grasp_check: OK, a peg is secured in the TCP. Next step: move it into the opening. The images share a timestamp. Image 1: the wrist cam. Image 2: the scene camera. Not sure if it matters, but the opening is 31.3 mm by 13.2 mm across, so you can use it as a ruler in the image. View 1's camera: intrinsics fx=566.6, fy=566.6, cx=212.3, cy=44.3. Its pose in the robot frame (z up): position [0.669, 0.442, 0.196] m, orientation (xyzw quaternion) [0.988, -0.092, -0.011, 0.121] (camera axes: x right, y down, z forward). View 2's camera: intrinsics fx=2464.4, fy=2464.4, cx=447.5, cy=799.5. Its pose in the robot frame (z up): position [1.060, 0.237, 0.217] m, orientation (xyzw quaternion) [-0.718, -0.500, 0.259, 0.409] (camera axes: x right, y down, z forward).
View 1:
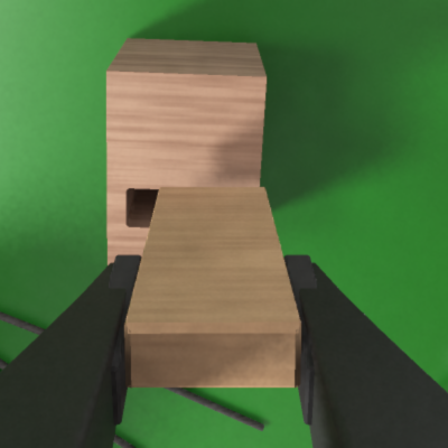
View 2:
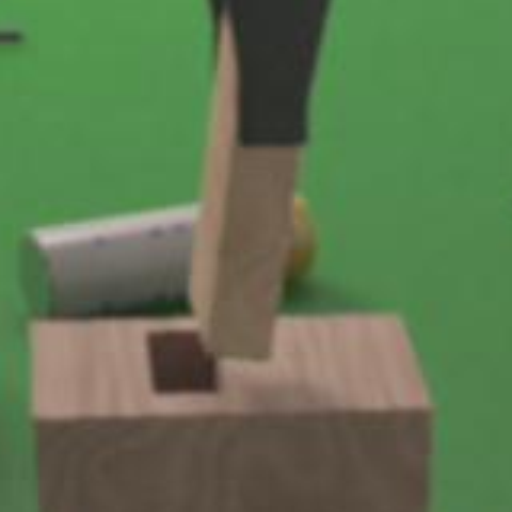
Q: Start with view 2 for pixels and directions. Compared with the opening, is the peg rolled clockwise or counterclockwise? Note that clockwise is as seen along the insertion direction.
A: counterclockwise

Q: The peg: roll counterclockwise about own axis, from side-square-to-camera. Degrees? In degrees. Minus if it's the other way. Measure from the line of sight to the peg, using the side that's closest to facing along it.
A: +9

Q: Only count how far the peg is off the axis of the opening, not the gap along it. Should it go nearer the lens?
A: No

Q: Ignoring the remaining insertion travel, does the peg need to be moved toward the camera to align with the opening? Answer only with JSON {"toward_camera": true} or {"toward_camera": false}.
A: {"toward_camera": false}

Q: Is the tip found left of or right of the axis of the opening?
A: right

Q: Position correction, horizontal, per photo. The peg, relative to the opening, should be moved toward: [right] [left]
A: Left
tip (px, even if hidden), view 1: (212, 205)
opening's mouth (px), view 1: (177, 209)
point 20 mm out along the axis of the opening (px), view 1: (172, 248)
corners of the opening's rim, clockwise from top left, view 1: (125, 188), (229, 191), (227, 230), (125, 227)
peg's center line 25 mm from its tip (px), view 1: (212, 245)
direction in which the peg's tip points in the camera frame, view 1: [0.00, -0.10, 0.99]
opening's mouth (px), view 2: (184, 361)
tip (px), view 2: (228, 330)
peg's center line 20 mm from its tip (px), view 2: (242, 223)
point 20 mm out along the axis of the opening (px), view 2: (181, 257)
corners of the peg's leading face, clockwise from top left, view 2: (191, 299), (247, 304), (266, 363), (208, 357)
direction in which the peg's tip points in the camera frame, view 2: [-0.17, 0.85, 0.50]
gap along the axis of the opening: 0.010 m
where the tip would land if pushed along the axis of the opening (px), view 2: (228, 381)
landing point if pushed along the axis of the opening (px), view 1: (212, 188)
